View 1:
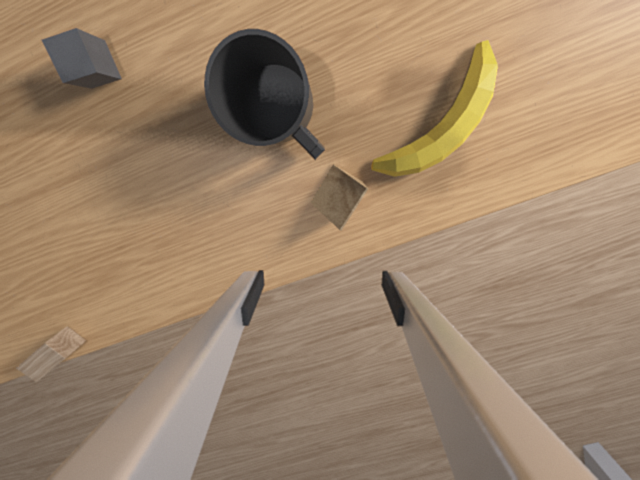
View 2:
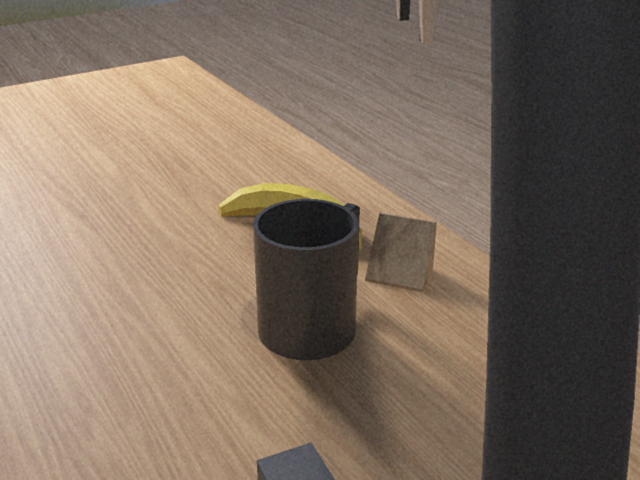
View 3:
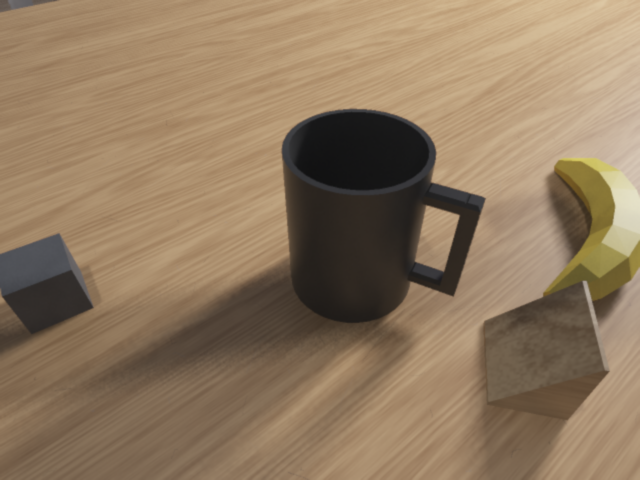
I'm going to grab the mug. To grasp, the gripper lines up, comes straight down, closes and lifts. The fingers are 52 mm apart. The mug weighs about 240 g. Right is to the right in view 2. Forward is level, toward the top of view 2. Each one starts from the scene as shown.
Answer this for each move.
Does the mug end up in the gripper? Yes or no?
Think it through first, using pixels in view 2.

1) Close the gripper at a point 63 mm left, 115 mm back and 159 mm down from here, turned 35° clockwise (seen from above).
Open fingertips: (314, 316) and (343, 279)
Their height above the table: 65 mm
Way in: a finger hits the mug at (341, 239).
Answer: No

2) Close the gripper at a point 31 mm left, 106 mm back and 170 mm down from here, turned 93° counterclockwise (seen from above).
Open fingertips: (338, 306) and (406, 297)
Their height above the table: 55 mm
Way in: clear.
Between the pads: nothing. They close 10 mm to the side of it.
Answer: No

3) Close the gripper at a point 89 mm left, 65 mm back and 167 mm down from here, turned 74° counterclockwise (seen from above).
Open fingertips: (260, 266) and (327, 270)
Their height above the table: 58 mm
Way in: a finger hits the mug at (256, 221).
Answer: No

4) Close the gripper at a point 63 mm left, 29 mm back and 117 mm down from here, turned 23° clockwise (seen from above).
Open fingertips: (321, 204) and (335, 175)
Their height above the table: 108 mm
Way in: clear.
Between the pads: nothing. They close 10 mm short of it.
Answer: No
